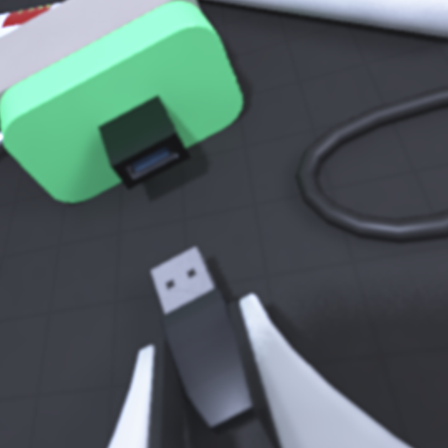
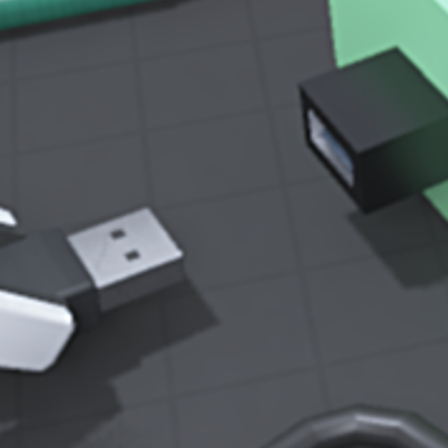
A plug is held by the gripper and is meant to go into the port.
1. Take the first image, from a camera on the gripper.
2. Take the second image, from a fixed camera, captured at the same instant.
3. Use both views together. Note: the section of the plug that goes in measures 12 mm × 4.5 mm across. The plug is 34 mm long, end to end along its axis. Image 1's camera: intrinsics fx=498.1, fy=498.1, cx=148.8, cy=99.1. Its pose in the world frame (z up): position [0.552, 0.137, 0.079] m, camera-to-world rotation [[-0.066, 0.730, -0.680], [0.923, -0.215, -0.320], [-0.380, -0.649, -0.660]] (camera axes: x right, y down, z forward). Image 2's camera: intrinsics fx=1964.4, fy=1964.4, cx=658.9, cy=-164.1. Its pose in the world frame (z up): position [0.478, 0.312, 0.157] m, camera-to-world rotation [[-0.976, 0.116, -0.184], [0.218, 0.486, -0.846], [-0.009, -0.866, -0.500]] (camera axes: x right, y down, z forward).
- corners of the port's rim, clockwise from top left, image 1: (125, 168), (170, 144), (177, 156), (133, 179)
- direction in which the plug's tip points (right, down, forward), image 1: [-0.27, -0.57, 0.78]
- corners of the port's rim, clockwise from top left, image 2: (309, 110), (349, 157), (353, 187), (312, 139)
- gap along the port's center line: 23.2 mm
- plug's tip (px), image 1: (176, 262)
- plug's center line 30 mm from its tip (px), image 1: (227, 396)
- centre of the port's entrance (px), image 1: (151, 162)
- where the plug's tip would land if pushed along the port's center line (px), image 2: (322, 179)
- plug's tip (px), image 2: (167, 242)
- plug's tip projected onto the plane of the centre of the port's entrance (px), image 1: (148, 188)
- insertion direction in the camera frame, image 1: [-0.28, -0.60, 0.75]
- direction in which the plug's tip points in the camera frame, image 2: [0.82, -0.25, 0.51]
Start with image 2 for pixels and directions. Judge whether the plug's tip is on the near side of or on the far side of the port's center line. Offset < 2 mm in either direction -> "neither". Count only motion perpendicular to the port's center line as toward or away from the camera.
far side
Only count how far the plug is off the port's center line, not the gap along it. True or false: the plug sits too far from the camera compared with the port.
True
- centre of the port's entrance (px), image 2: (330, 148)
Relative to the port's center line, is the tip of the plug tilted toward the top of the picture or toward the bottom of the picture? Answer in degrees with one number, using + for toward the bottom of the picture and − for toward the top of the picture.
1.5
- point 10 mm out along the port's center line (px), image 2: (263, 175)
